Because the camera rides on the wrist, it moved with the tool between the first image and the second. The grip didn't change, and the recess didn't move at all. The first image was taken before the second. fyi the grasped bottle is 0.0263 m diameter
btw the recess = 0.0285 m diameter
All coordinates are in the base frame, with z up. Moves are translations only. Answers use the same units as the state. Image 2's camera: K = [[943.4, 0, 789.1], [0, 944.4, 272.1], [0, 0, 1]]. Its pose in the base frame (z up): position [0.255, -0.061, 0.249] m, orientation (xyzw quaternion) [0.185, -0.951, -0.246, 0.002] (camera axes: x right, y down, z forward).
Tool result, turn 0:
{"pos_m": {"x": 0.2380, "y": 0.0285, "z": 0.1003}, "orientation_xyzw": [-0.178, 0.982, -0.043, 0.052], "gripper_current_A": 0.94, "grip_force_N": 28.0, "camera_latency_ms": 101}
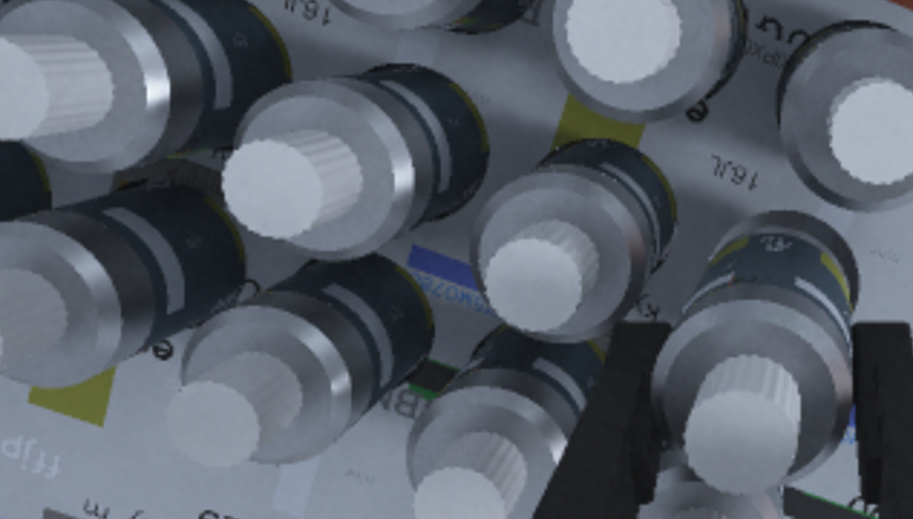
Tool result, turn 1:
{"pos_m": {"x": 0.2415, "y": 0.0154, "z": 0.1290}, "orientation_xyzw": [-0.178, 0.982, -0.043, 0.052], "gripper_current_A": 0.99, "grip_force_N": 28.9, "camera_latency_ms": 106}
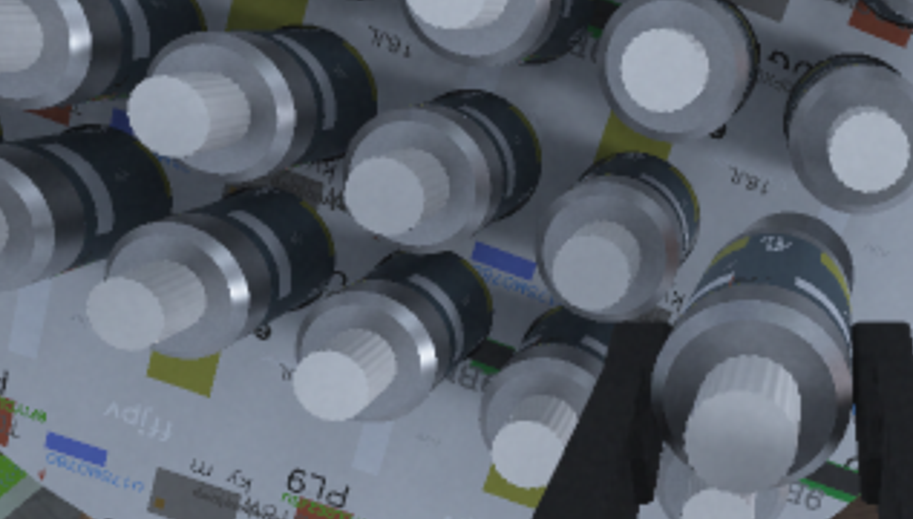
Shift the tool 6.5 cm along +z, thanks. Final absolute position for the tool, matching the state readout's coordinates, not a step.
{"x": 0.2415, "y": 0.0154, "z": 0.1940}
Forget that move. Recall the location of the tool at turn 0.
{"x": 0.2380, "y": 0.0285, "z": 0.1003}
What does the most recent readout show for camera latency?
106 ms
